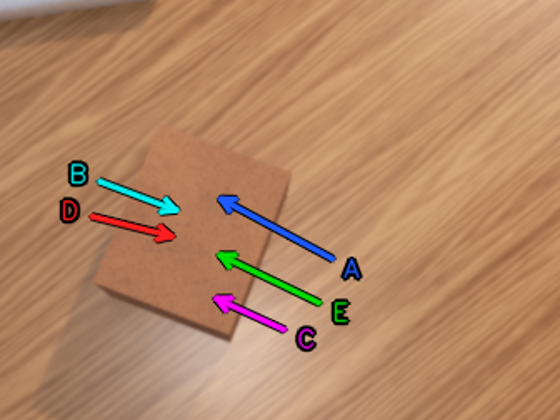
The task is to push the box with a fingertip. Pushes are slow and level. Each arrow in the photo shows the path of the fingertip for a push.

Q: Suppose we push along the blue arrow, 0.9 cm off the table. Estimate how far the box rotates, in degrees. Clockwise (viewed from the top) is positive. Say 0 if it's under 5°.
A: -42
